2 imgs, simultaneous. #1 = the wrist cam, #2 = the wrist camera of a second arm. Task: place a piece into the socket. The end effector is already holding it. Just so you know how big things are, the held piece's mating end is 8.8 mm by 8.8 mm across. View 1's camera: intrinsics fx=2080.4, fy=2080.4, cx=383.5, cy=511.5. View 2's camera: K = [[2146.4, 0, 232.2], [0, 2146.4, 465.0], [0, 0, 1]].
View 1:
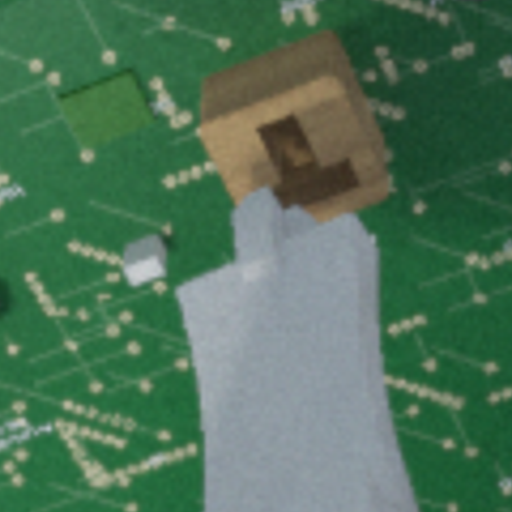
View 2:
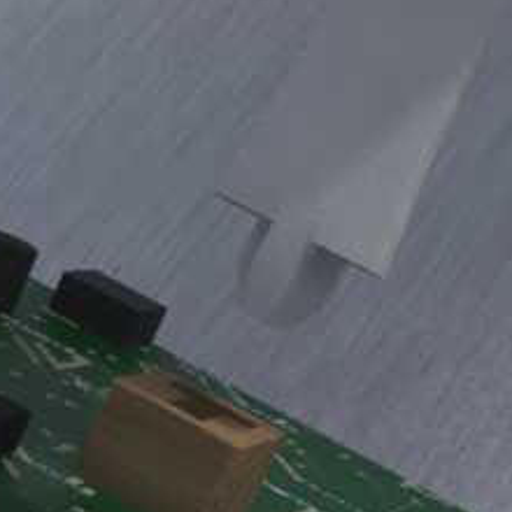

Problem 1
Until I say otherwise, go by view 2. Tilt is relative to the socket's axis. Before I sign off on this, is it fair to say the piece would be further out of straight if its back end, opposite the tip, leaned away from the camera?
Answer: Yes

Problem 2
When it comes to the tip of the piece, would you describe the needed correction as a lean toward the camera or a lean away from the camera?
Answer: Away

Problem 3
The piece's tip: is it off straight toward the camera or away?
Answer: Toward, by 10°.

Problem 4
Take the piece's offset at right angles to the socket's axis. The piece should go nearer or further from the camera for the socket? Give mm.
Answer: Further, 2.3 mm.

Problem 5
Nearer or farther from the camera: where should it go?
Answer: farther

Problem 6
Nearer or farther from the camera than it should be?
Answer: nearer

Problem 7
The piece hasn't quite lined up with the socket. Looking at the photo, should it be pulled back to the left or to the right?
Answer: It should be pulled back to the left.

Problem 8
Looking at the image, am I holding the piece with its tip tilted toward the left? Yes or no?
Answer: Yes

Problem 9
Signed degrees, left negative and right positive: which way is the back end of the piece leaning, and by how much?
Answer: +3°
